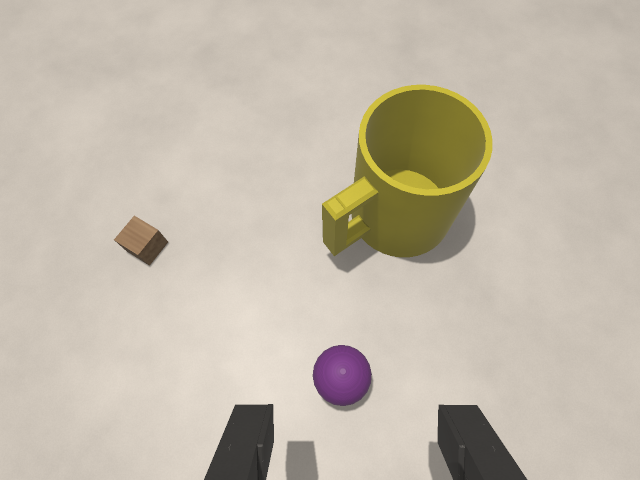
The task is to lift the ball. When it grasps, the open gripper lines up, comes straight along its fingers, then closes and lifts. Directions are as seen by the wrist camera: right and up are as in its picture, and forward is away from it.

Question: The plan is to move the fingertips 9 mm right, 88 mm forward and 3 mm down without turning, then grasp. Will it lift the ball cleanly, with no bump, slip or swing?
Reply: Yes.

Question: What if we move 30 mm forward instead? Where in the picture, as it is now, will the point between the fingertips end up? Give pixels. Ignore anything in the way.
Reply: [350, 395]

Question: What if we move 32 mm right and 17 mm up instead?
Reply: [443, 376]

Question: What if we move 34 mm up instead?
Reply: [355, 328]

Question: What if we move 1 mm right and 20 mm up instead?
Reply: [358, 367]
